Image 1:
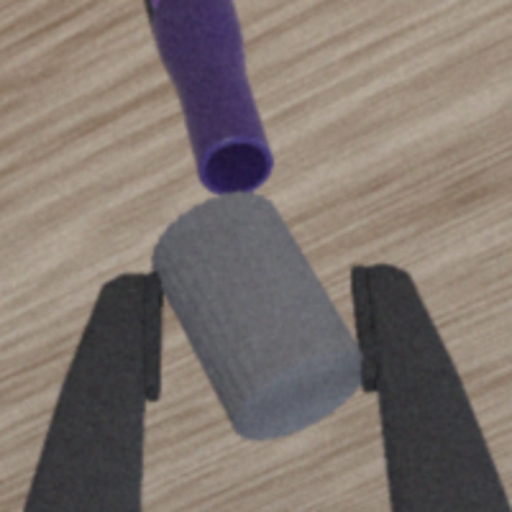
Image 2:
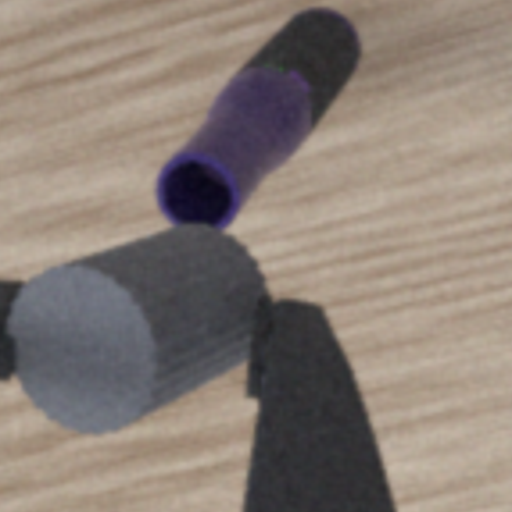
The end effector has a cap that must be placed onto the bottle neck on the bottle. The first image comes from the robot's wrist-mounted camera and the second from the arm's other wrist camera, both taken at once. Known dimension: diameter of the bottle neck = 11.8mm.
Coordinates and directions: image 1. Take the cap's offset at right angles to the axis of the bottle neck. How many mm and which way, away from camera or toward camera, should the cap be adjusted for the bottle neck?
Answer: 6 mm away from the camera.
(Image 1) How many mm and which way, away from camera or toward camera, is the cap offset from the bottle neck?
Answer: 6 mm toward the camera.
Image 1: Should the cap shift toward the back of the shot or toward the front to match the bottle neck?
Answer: Toward the back
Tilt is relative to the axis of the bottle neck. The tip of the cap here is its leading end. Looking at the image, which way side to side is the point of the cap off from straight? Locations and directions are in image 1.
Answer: Left
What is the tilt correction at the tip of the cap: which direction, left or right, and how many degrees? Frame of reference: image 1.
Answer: Right, 12°
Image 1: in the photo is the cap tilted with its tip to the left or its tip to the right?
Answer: left
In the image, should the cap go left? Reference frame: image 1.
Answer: No
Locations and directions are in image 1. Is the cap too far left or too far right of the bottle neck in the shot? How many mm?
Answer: Left, 6 mm
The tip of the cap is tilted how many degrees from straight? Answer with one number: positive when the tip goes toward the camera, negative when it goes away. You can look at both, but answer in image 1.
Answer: +11°
